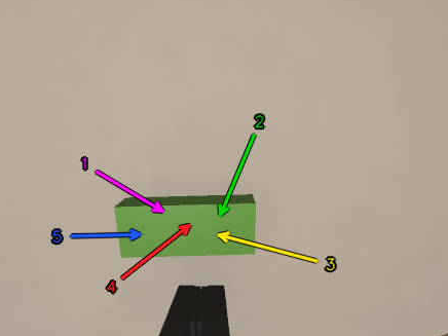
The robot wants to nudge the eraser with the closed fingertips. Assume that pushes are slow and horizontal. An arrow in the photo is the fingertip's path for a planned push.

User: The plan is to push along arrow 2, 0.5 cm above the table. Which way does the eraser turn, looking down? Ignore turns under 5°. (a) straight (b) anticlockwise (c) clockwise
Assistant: c
